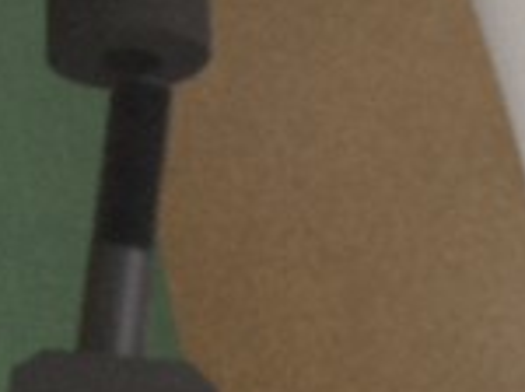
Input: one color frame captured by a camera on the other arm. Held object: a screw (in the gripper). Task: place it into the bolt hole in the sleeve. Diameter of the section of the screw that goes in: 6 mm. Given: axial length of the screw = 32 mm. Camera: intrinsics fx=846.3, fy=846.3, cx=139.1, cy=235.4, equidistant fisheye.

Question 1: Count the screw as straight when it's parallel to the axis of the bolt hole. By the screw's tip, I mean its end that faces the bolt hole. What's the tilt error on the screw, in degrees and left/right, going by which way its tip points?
7.7° right
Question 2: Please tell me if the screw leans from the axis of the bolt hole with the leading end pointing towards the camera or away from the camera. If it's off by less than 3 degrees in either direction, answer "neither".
neither
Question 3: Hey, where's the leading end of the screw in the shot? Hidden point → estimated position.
(142, 87)
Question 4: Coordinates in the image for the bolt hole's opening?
(128, 61)
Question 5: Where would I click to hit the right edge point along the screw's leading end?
(173, 91)
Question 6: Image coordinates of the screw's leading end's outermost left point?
(111, 84)
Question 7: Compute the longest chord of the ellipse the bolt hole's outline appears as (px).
68 px
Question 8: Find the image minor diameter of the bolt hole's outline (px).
27 px
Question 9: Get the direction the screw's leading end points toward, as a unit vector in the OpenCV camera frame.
[0.12, -0.97, 0.20]
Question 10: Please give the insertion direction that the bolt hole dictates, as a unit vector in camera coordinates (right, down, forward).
[-0.01, -0.98, 0.20]
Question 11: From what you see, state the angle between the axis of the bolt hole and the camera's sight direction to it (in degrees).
66.6 degrees
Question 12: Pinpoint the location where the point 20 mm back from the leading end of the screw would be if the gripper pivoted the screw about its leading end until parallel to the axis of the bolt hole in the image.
(146, 305)
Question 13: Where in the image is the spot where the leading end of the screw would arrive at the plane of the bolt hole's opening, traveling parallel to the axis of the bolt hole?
(142, 67)
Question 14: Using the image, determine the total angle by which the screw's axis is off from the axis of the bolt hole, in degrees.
7.7 degrees
